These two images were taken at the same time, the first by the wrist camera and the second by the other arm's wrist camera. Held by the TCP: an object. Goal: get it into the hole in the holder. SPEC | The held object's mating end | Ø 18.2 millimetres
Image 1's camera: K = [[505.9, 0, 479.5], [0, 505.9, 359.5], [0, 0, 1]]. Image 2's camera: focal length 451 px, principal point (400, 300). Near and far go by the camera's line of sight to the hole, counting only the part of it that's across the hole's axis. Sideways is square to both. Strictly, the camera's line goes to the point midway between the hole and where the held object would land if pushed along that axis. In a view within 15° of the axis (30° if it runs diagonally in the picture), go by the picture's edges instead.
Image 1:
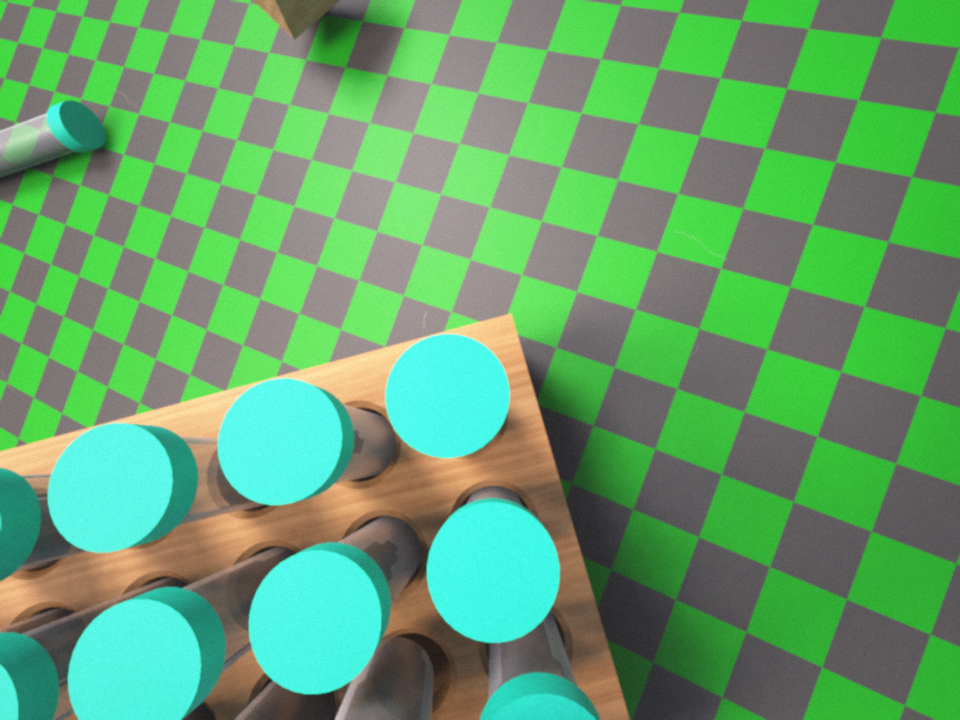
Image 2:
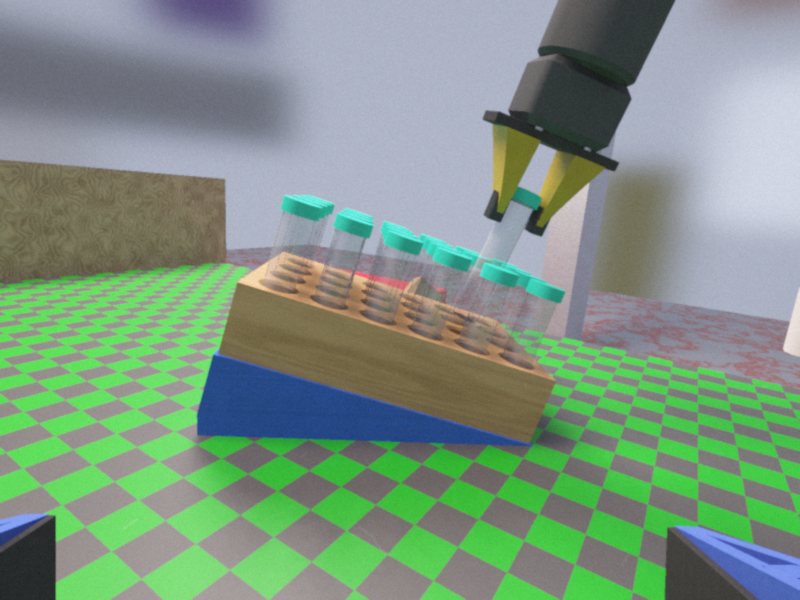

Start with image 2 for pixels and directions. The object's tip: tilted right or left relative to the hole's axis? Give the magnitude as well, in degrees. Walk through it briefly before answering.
Tip at (464, 317)
50 mm back along its center line: (497, 250)
If it were straight, that would be at (490, 247)
The difference has a component of 7.0 px right
At about 1.53 px/mm, that's 7.0 / 1.53 = 4.6 mm
Its rear end leans asin(4.6 / 50) = 5° that way, so its tip points left
Final answer: left, 5°
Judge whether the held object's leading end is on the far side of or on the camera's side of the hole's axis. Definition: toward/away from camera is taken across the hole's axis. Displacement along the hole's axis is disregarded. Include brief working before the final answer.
Image 2: tip at (464, 317), hole at (461, 332)
Image 1: tip at (395, 677), hole at (410, 678)
Let g be the gap along the axis, d the offset away from image 2's camera, and s the offset to the right in image 2
s ≈ -2.2 mm
In image 2 it looks 10.1 mm out along the axis: 0.98 g + 0.21 d = 10.1
In image 1 it looks 0.9 mm out along the axis: 0.4 g - 0.86 d - 0.31 s = 0.9
Solving: g = 9.4 mm, d = 4.1 mm
Final answer: far side
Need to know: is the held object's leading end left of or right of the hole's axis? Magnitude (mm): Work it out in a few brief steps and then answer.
Tip at (464, 317), hole at (461, 332)
Gap along the axis ≈ 9.5 mm
Pushed straight in, it lands at (459, 329)
Its miss has a component of 3.2 px left
Scale that way ≈ 1.48 px/mm
Offset = 3.2 / 1.48 = 2.2 mm
Final answer: left, 2.2 mm
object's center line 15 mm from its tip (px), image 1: (387, 709)
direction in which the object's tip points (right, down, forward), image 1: [-0.06, 0.18, 0.98]
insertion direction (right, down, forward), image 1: [0.03, 0.18, 0.98]
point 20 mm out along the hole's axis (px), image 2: (472, 305)
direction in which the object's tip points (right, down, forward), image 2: [-0.41, 0.89, 0.20]
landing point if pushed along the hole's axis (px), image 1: (402, 660)
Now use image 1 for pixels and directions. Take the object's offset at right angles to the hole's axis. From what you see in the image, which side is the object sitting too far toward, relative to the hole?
The left
